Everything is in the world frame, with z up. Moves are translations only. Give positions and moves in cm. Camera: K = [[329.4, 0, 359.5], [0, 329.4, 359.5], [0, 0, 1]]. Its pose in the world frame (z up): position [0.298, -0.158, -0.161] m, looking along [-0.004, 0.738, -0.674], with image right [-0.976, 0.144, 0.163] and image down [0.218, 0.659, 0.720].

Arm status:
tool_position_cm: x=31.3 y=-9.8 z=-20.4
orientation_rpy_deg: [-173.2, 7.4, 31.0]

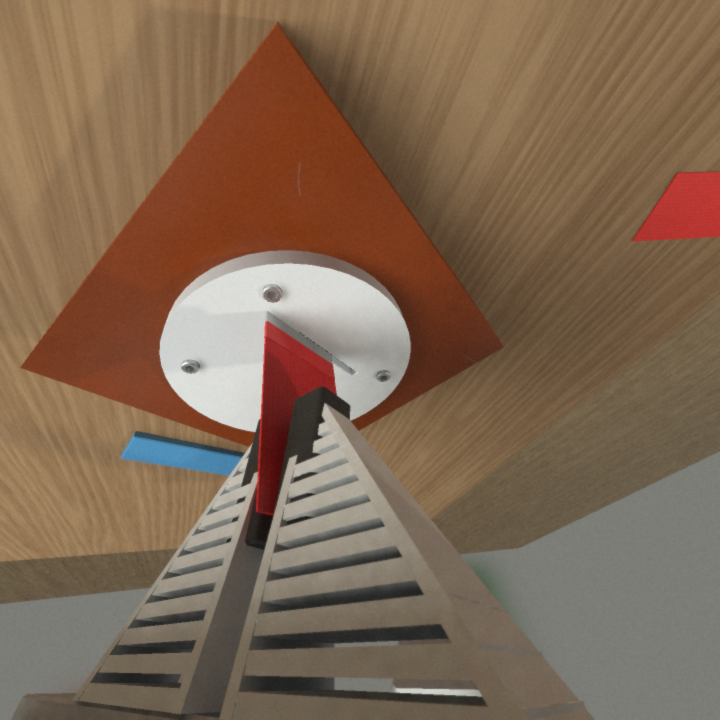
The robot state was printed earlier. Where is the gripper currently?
x=31.3 y=-9.8 z=-20.4
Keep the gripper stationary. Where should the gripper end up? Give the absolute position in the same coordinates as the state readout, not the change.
x=31.3 y=-9.8 z=-20.4
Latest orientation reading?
[-173.2, 7.4, 31.0]
